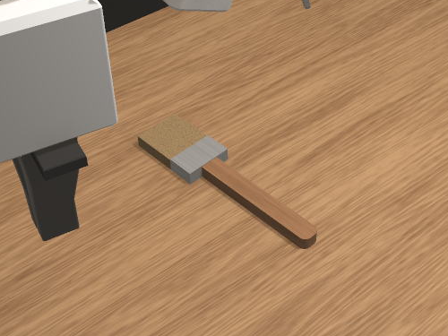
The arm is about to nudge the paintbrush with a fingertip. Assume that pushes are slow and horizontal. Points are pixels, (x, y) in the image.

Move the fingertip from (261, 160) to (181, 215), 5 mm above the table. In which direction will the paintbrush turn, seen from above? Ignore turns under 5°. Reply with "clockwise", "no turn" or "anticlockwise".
clockwise
